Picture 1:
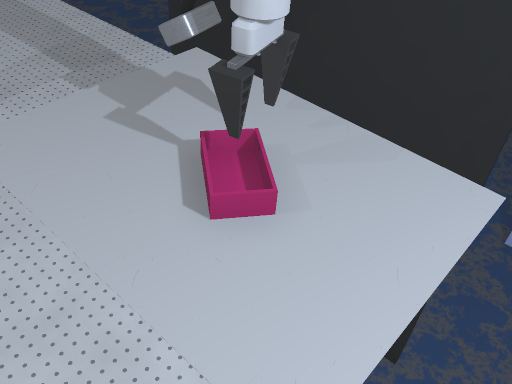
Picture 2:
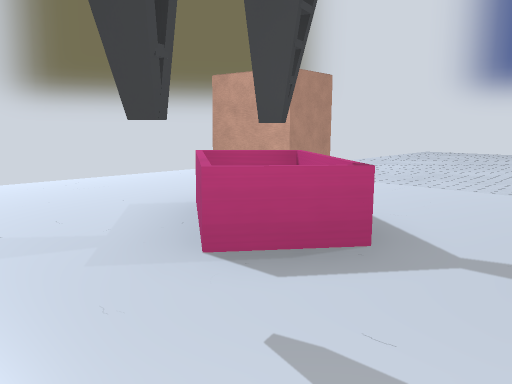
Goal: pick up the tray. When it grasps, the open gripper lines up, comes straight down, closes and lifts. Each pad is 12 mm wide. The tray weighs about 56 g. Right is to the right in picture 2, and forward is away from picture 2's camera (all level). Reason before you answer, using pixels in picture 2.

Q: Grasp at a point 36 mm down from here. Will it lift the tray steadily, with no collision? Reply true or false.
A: Open fingertips: (155, 235) and (268, 201)
Their height above the table: 13 mm
Way in: clear.
The fingers overlap it by 20 mm from their tips.
Width at the pads: 13 mm
Once gripped, the pads press on it about 20° from head-on.
Weight: about 56 g
Center of mass: (264, 196), 60 mm horizontally from the middle of where it's gripped
The pads can hold that.
Answer: true
